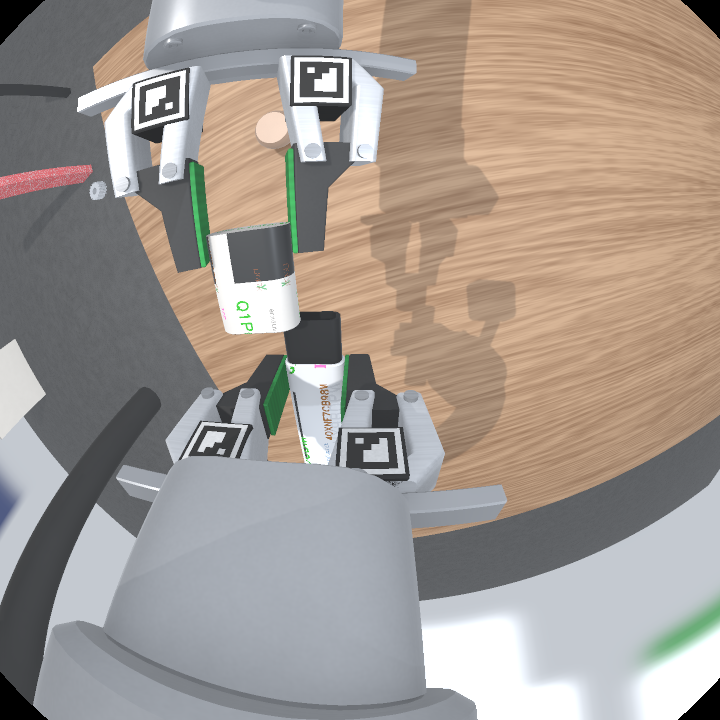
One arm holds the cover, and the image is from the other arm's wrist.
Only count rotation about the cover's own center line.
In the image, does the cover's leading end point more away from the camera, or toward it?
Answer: Away

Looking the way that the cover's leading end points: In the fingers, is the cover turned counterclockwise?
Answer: No

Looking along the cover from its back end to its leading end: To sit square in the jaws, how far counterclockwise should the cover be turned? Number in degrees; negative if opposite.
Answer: 18

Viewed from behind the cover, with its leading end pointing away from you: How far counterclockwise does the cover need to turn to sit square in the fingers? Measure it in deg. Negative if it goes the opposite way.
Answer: 18
